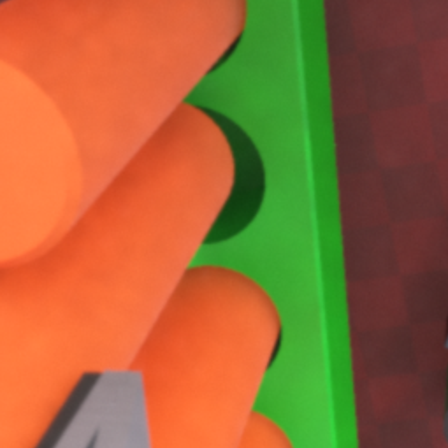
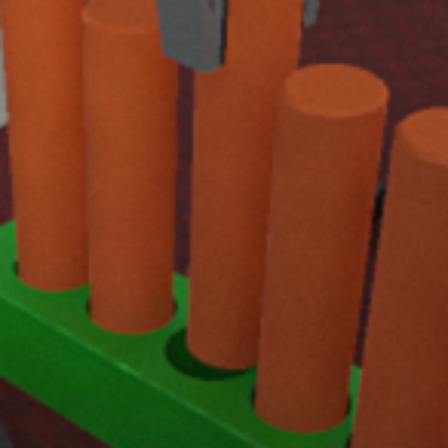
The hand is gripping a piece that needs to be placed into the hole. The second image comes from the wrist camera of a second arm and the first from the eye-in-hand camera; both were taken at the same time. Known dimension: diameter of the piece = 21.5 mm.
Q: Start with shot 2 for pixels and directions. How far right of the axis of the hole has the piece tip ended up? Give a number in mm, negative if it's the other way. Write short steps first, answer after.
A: Tip at [230, 344], hole at [212, 350]
Gap along the axis ≈ 1.6 mm
Pushed straight in, it lands at [230, 349]
Its miss has a component of 17.8 px right
Scale that way ≈ 4.04 px/mm
Offset = 17.8 / 4.04 = 4.4 mm
Answer: 4.4

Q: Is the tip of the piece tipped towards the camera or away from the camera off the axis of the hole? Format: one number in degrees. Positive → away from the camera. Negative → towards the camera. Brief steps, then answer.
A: If it were straight, the piece would be seen about 52° from end-on
It's seen about 52° from end-on
Its back end leans 52 - 52 = 0°
Answer: 0

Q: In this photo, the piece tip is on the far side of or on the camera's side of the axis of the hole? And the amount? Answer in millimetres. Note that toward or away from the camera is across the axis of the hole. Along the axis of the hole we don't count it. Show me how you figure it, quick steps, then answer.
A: Shot 2: tip at [230, 344], hole at [212, 350]
Shot 1: tip at [169, 162], hole at [193, 176]
Let g be the gap along the axis, d the offset away from shot 2's camera, and s the offset to the right in shot 2
s ≈ 4.4 mm
In shot 2 it looks 1.6 mm out along the axis: 0.79 g + 0.62 d - 0.01 s = 1.6
In shot 1 it looks 0.4 mm out along the axis: 0.38 g + 0.9 d - 0.19 s = 0.4
Solving: g = 1.5 mm, d = 0.7 mm
Answer: 0.7 mm to the far side
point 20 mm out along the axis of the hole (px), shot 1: [165, 218]
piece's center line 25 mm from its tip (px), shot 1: [128, 215]
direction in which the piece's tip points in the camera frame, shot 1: [0.04, -0.49, 0.87]
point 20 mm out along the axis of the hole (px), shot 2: [215, 285]
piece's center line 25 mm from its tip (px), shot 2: [235, 261]
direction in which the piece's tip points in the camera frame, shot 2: [0.03, 0.76, 0.65]
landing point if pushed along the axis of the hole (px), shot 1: [171, 159]

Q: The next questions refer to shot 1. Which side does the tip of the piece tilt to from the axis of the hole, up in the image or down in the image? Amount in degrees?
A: 0°

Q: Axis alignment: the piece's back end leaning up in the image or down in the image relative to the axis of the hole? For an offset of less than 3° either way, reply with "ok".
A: ok

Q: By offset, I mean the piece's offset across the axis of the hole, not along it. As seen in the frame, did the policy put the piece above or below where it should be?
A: Above

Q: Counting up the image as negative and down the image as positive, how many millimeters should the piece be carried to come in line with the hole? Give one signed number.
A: +2.9 mm
